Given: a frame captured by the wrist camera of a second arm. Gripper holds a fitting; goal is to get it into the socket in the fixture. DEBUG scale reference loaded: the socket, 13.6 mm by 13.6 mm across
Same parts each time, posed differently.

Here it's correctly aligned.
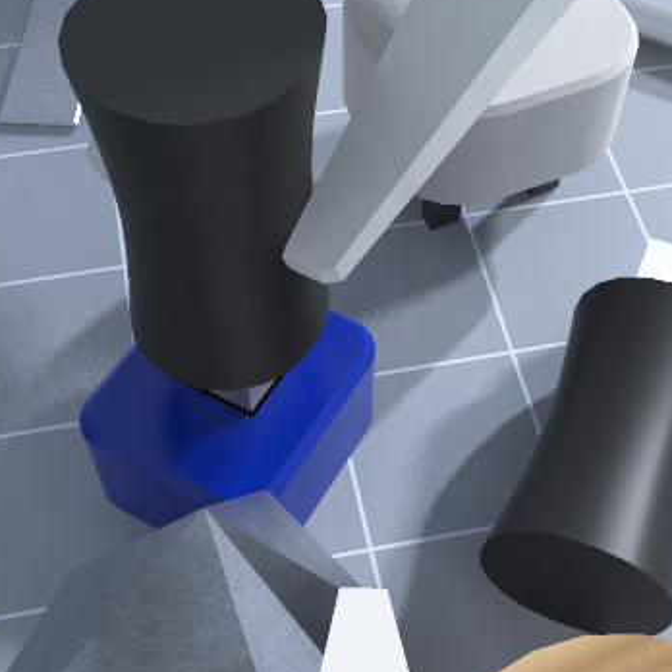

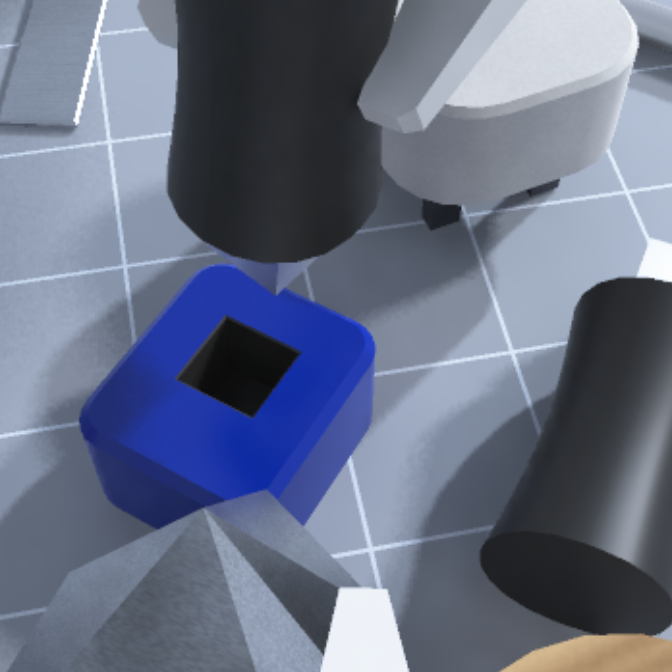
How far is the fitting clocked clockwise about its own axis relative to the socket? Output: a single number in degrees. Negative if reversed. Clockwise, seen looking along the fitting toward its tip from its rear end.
9

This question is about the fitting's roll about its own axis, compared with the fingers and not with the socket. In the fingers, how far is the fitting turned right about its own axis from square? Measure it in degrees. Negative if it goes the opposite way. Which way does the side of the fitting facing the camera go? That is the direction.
-9

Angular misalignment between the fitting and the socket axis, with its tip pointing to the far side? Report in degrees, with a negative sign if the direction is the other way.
3

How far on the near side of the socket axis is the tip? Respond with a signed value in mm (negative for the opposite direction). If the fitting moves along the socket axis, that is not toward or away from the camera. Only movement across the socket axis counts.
-7.9

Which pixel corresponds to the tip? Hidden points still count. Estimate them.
[270, 246]

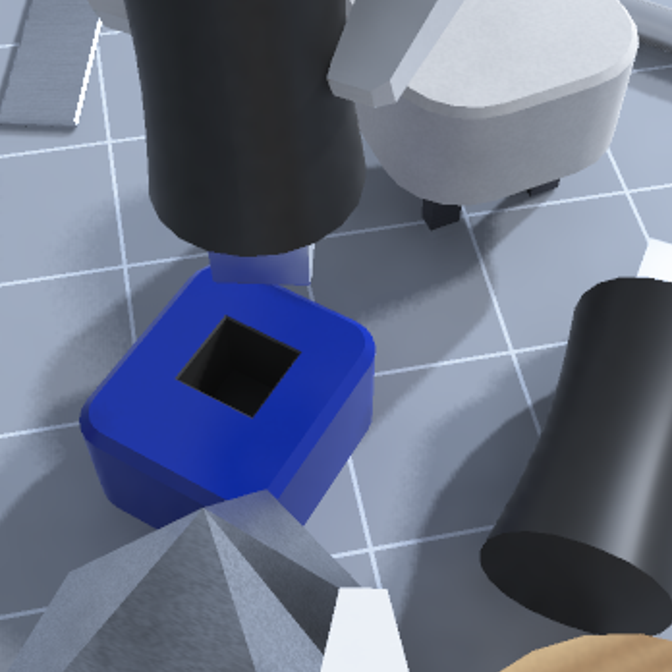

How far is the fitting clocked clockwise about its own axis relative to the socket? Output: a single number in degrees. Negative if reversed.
-27

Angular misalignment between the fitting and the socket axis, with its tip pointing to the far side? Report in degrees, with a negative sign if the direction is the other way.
-2

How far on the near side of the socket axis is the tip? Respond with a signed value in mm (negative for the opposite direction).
-2.5

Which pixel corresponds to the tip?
[267, 249]

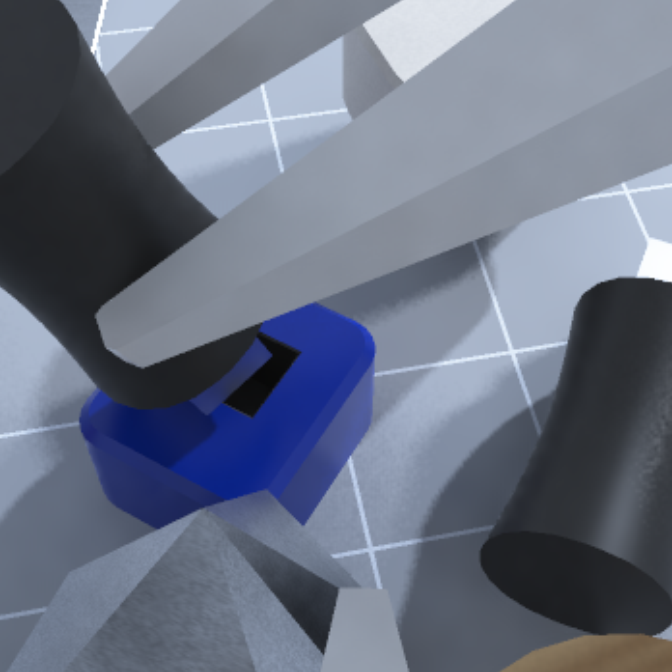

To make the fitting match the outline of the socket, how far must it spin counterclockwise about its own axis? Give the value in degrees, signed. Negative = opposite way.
22

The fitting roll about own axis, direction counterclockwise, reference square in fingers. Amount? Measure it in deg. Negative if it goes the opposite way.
17

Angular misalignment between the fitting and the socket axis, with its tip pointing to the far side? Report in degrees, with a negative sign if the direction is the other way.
4

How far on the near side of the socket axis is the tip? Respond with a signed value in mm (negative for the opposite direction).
0.7

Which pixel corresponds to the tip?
[217, 360]

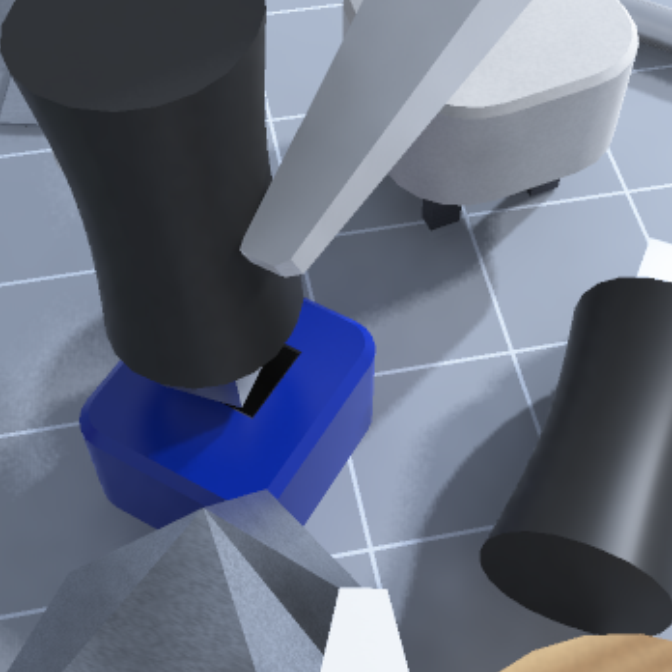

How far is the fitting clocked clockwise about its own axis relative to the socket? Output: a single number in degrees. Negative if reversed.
-10

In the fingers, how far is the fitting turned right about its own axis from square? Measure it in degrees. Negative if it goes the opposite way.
12

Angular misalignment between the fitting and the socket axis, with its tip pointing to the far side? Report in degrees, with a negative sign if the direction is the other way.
-2

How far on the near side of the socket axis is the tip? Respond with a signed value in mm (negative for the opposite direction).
0.2

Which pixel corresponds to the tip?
[219, 364]

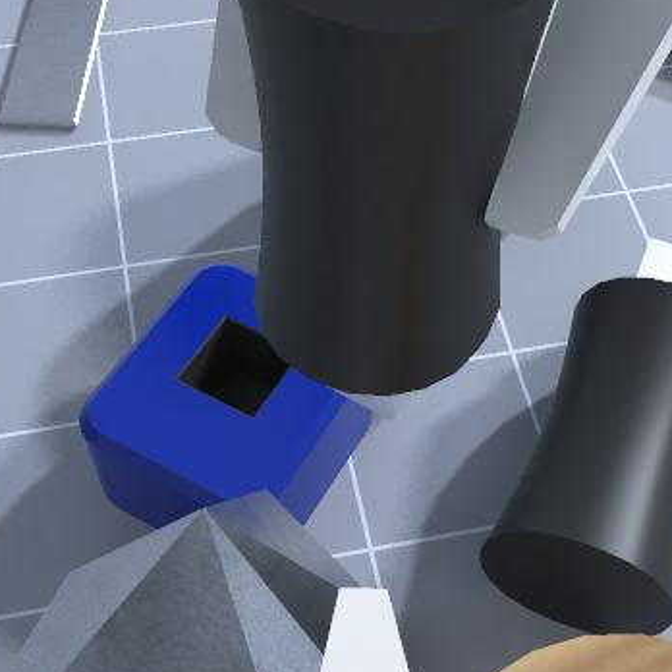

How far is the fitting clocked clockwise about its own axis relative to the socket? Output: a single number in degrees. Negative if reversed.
1

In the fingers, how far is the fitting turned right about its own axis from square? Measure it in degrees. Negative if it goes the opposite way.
-7

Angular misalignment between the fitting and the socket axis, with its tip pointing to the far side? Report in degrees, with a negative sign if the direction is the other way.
0

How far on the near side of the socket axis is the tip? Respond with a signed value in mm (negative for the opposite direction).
19.1

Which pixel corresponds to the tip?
[373, 362]

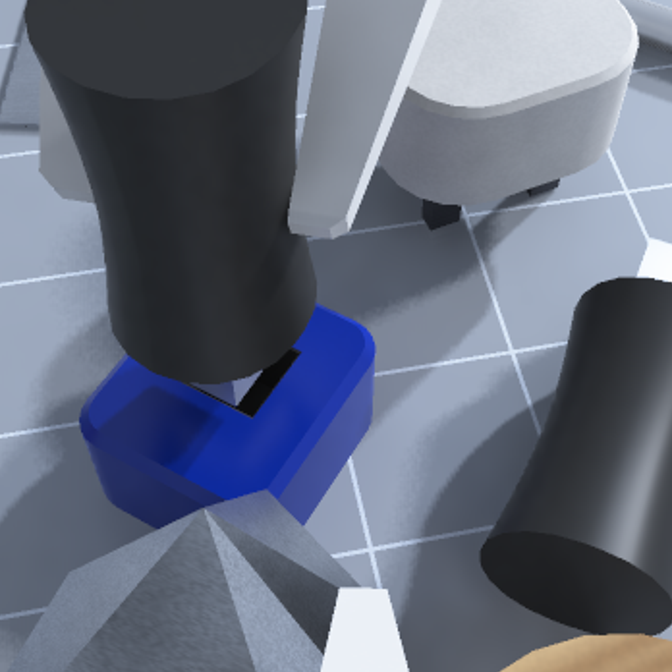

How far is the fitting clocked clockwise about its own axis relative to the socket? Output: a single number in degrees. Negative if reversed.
-1

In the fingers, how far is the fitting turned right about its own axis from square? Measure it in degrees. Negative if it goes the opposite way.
-19

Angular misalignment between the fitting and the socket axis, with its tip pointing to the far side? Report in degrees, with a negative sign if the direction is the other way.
0

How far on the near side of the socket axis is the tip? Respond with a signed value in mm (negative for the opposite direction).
2.5

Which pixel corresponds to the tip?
[222, 357]

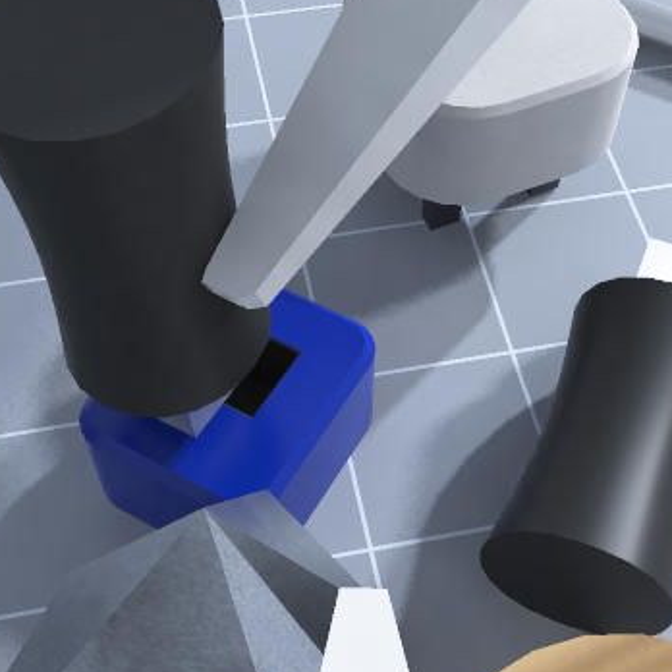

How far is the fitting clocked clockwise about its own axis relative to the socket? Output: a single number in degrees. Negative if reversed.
1

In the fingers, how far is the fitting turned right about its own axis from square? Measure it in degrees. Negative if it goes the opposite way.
0

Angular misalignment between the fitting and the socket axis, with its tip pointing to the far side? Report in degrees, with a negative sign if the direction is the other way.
-1

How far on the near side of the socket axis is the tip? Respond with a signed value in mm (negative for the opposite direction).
5.0

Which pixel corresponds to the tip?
[186, 388]
